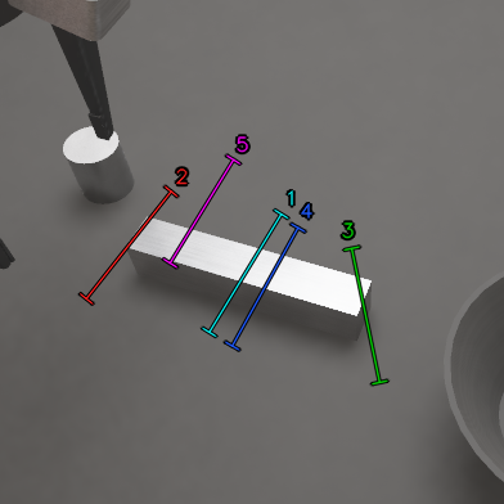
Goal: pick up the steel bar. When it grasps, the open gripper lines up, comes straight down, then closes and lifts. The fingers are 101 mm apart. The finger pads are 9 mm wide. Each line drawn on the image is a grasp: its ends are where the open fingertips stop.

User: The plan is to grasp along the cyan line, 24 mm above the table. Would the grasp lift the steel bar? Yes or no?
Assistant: Yes
